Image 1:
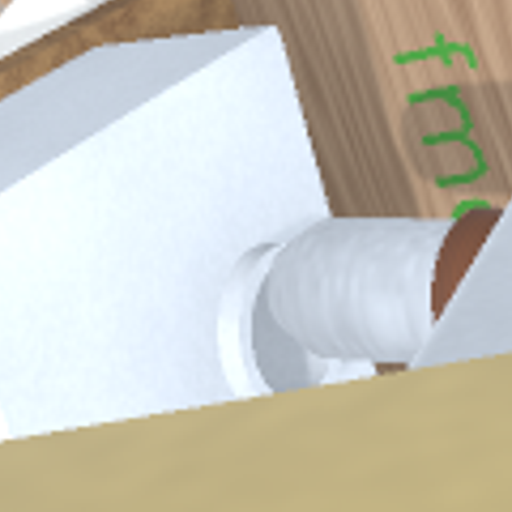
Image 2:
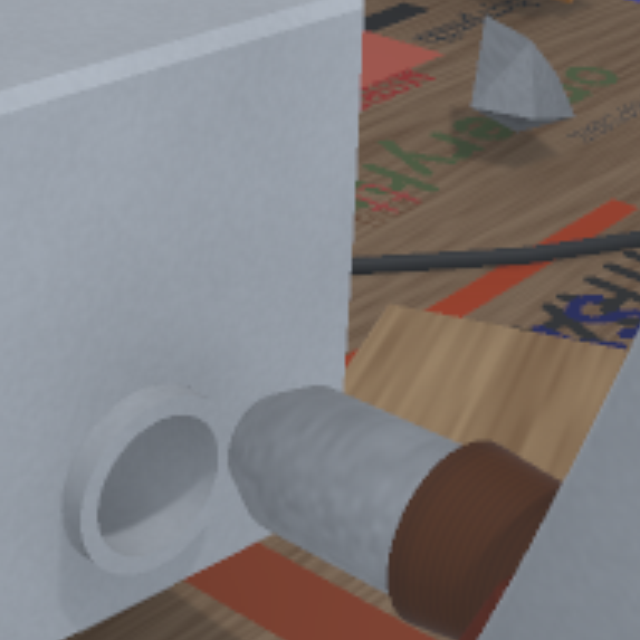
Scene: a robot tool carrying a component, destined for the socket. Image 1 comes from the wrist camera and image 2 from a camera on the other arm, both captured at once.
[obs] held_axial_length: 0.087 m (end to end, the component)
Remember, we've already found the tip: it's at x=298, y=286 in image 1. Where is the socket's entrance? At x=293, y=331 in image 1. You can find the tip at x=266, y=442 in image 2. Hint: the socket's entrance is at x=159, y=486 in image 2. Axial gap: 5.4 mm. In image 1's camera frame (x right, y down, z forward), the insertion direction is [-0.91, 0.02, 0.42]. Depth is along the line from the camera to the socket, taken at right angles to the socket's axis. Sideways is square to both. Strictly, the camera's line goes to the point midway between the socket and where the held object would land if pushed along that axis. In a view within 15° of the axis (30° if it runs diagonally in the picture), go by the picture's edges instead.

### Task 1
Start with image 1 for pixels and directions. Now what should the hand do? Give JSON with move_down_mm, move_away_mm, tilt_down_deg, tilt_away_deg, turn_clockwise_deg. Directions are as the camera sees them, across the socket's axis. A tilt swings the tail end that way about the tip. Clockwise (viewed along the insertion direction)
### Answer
{"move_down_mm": 3.8, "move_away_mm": 6.5, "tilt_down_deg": -3, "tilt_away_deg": 5, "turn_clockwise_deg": 0}
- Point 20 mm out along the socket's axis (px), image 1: x=485, y=327
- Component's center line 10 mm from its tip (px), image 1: x=389, y=290
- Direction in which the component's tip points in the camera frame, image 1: [-0.87, -0.03, 0.49]
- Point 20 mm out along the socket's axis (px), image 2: x=339, y=607
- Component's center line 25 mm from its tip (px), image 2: x=514, y=562
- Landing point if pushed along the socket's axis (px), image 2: x=219, y=414
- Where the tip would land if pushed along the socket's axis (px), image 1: x=247, y=288
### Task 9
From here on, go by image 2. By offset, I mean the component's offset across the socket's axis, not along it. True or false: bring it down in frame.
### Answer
True
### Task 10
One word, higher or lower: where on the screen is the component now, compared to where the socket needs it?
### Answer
higher
